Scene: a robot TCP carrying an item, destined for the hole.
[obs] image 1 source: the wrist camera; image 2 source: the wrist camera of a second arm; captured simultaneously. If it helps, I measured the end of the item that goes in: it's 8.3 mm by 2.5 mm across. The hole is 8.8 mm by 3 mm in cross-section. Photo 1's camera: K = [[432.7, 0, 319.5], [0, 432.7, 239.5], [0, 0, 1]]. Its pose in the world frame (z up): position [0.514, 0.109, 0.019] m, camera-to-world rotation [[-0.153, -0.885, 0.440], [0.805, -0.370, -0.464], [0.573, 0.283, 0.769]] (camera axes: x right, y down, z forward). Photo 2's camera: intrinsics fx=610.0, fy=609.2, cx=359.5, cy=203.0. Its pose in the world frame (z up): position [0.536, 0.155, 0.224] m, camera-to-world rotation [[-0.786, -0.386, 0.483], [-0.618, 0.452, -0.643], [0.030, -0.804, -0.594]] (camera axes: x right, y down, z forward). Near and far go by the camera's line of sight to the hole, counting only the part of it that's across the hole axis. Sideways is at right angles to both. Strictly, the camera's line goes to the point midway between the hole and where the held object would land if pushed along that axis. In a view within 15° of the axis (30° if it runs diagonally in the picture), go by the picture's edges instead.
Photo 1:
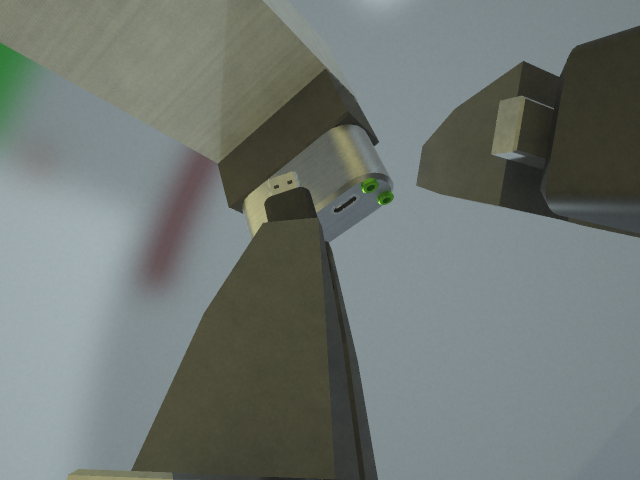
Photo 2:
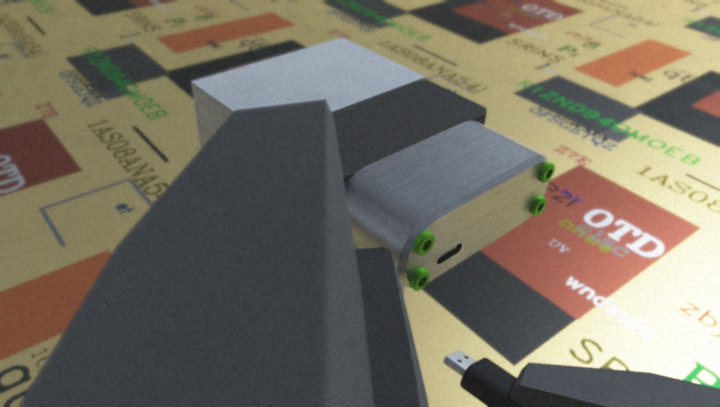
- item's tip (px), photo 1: [282, 177]
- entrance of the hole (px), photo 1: [344, 204]
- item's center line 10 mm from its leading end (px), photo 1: [289, 208]
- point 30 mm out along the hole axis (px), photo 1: [379, 282]
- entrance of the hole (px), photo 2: [449, 253]
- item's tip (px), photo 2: [451, 356]
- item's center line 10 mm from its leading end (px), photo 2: [482, 377]
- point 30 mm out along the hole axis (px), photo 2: [556, 327]
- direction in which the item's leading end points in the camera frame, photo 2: [-0.72, -0.42, 0.55]
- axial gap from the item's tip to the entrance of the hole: 5.0 mm
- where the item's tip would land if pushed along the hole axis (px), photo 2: [437, 344]
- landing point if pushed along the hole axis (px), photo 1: [277, 163]
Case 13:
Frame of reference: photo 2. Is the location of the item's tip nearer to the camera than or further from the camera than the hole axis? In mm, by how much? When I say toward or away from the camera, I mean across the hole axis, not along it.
26.3 mm further
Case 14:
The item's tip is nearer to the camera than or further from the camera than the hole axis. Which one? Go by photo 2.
further
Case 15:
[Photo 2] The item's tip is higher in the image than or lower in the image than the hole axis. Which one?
lower
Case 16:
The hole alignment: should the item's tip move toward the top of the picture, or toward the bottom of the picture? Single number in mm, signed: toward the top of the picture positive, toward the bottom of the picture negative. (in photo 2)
20.1
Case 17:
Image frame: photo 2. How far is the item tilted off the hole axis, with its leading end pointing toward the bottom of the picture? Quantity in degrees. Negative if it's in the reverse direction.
4
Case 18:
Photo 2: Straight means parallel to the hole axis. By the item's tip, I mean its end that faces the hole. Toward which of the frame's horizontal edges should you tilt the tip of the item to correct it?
Toward the top edge
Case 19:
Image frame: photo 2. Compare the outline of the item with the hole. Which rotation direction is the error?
Clockwise
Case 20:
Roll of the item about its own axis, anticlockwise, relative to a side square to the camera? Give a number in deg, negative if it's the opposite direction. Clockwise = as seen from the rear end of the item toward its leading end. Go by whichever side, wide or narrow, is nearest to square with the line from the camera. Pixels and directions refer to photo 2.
29
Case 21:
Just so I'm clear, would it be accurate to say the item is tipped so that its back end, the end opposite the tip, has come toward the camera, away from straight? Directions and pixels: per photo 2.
No
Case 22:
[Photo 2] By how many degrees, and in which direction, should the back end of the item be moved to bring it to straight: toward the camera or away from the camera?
3°, toward the camera
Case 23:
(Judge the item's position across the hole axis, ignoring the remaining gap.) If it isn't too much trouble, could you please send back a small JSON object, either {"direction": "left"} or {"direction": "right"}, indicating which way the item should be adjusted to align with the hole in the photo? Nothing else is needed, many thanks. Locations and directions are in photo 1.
{"direction": "right"}
